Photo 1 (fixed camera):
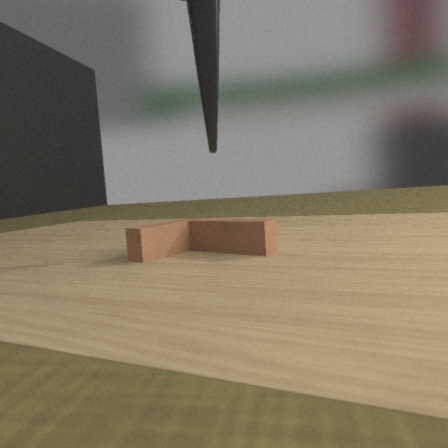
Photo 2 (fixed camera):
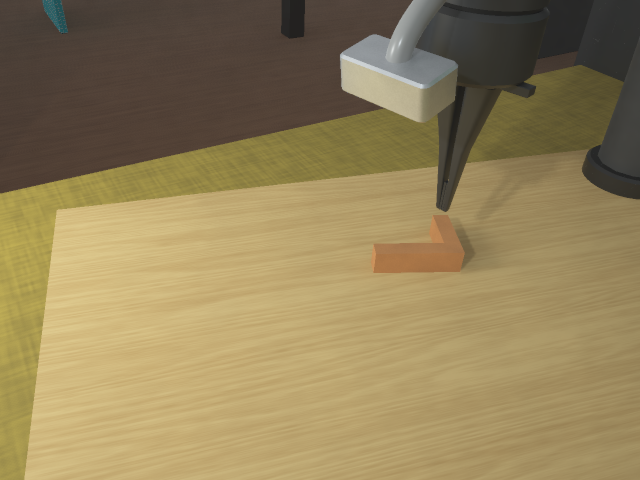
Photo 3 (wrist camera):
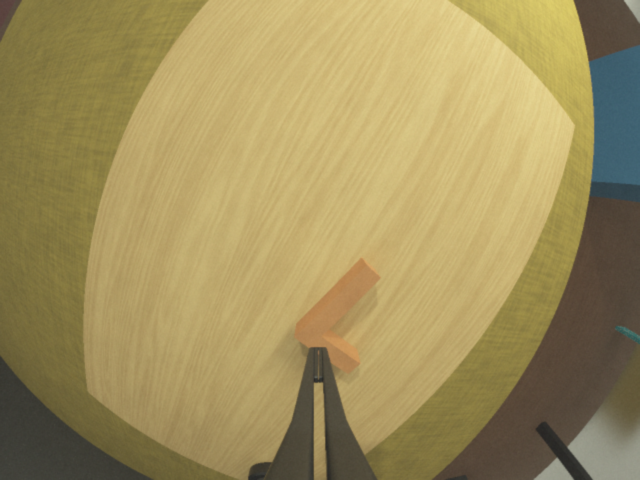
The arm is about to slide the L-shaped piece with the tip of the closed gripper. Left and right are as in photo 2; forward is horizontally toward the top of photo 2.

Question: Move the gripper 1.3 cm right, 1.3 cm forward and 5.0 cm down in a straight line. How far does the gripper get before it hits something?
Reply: About 4.9 cm
